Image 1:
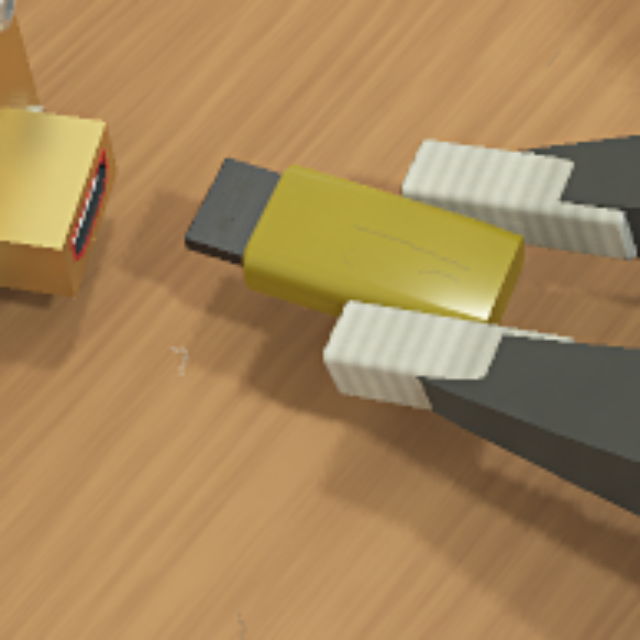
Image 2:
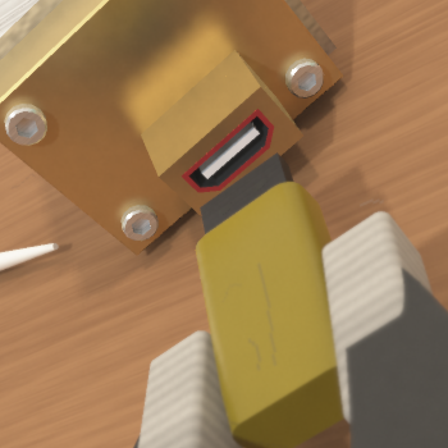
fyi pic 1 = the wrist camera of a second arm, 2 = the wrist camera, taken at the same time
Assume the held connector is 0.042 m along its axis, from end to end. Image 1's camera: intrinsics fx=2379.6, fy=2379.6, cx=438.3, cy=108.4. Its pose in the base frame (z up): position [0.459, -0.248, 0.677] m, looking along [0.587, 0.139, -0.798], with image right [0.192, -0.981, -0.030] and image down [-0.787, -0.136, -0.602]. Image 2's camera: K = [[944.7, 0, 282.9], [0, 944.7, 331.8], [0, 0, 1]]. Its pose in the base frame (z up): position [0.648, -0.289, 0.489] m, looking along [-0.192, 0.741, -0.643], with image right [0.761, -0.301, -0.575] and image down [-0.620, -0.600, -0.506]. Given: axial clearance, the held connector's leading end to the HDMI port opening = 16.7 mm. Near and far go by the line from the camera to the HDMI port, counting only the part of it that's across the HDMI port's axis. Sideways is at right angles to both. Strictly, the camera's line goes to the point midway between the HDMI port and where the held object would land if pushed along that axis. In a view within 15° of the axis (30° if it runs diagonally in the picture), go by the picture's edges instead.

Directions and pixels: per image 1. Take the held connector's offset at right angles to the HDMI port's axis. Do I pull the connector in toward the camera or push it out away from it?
Push it out away from the camera, 3.3 mm.
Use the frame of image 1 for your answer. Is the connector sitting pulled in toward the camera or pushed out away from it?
Pulled in toward the camera, 3.3 mm.
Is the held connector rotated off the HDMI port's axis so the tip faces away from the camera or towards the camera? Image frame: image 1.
Away
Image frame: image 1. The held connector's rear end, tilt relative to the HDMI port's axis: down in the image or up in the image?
Down
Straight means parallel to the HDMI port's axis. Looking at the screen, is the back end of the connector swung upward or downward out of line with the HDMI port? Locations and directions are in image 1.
downward
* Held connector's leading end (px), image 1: [206, 205]
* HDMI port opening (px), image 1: [90, 209]
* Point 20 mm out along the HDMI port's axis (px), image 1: [232, 230]
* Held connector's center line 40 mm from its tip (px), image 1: [485, 292]
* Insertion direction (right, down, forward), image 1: [-0.98, -0.14, 0.14]
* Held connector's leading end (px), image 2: [247, 188]
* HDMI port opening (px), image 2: [232, 156]
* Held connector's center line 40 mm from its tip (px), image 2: [300, 397]
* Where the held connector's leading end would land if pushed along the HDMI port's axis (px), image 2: [218, 137]
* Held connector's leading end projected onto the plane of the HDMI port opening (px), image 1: [87, 188]
